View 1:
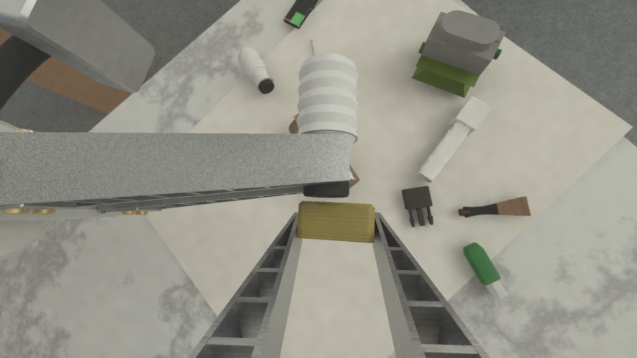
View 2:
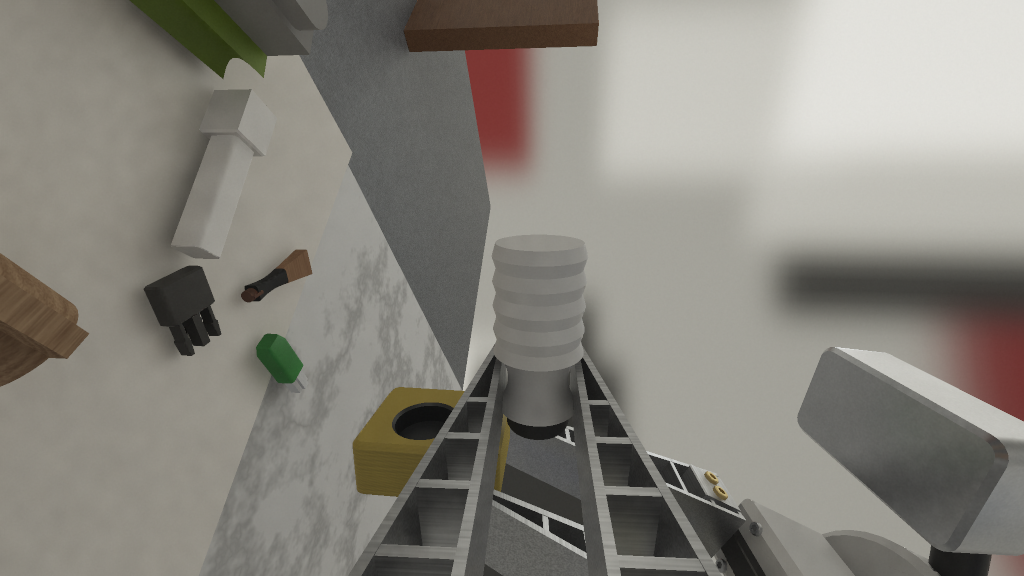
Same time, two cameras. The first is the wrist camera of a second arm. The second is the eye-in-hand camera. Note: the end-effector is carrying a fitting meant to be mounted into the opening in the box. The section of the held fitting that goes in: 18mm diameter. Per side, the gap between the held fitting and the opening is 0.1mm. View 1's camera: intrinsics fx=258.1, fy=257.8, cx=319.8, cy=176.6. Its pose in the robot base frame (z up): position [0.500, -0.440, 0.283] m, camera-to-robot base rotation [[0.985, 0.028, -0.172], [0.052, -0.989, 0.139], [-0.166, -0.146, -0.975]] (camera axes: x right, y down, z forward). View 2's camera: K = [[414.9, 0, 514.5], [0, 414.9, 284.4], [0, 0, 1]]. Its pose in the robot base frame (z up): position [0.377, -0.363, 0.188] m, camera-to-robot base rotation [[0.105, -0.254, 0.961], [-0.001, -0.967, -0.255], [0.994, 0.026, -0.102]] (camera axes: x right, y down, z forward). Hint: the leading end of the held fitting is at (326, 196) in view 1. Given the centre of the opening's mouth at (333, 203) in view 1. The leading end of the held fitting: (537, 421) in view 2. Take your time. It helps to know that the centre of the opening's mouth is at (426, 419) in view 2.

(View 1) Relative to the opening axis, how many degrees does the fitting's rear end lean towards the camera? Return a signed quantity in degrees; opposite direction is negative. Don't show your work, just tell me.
-1
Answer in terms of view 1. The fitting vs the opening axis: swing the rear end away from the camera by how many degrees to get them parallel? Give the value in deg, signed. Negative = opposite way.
-1
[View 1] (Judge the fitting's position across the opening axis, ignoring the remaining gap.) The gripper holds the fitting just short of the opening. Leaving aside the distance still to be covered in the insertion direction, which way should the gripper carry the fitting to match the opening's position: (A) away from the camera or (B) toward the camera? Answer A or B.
A
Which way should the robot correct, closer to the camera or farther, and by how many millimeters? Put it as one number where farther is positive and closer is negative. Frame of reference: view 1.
+33.2 mm
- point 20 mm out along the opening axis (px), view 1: (335, 165)
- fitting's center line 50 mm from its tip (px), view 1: (328, 77)
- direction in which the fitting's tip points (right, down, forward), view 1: [-0.02, 0.99, -0.14]
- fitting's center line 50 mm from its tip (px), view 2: (539, 254)
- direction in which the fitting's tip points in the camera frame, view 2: [0.00, 0.96, 0.29]
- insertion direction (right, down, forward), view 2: [-0.02, 0.97, 0.26]
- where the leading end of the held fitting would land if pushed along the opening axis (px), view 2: (537, 426)
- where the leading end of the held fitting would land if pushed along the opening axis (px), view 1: (325, 201)
